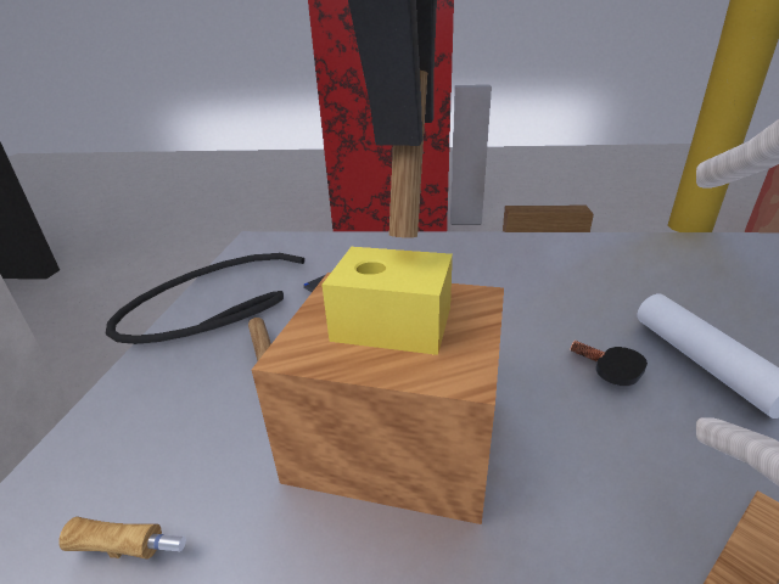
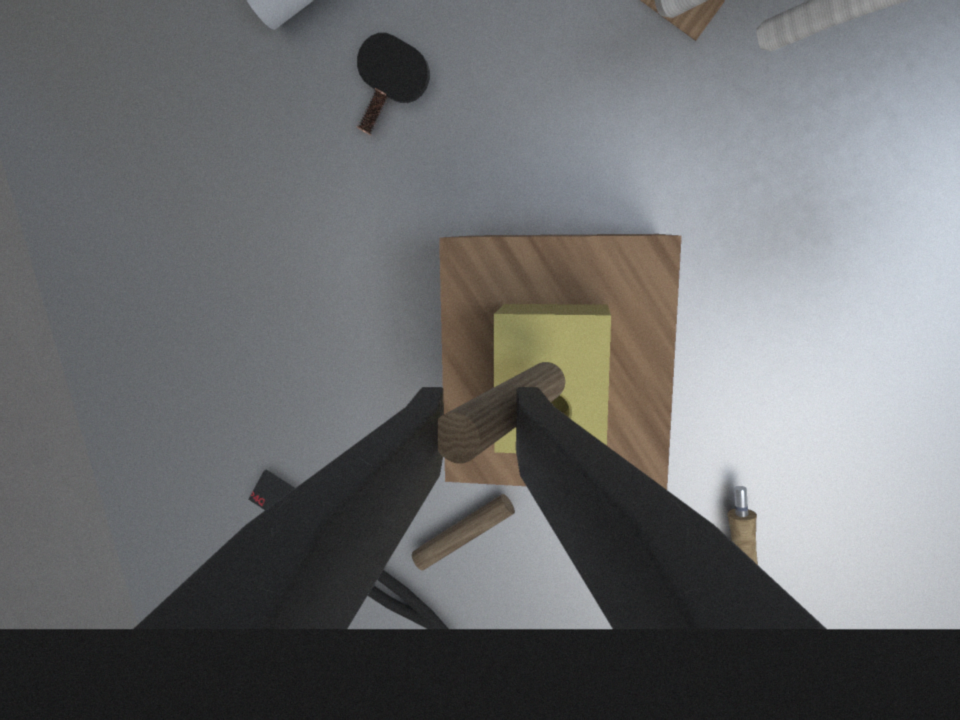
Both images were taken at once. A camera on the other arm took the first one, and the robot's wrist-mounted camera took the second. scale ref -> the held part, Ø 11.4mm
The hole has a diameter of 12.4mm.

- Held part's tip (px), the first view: [403, 235]
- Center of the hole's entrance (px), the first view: [371, 266]
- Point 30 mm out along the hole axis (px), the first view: [366, 197]
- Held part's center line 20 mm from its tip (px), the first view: [406, 183]
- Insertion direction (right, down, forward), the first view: [0.03, 0.85, 0.52]
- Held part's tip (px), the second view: [547, 380]
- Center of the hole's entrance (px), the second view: [550, 411]
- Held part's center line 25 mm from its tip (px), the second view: [515, 400]
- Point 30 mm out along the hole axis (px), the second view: [544, 442]
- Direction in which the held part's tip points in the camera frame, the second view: [0.43, -0.18, 0.89]
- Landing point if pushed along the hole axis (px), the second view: [549, 369]
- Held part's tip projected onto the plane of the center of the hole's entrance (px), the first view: [404, 269]

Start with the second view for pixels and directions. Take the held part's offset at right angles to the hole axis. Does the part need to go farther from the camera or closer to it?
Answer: Farther from the camera, by 14 mm.

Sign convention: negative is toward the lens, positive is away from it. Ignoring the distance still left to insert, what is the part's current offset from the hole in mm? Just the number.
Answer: -14

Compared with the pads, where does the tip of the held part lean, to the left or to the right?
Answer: Right

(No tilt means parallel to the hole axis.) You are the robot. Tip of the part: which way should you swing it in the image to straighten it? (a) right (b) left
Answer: b

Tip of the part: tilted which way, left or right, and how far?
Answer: 16° to the right

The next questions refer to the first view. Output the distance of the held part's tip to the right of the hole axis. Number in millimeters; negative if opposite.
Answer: 14

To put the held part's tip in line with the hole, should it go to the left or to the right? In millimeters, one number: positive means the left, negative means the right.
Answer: 14

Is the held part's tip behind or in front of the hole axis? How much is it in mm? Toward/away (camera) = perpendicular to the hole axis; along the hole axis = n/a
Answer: 3 mm in front

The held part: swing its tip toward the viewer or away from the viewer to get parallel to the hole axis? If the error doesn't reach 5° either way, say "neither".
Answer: Away

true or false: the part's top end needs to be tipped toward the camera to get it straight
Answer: true
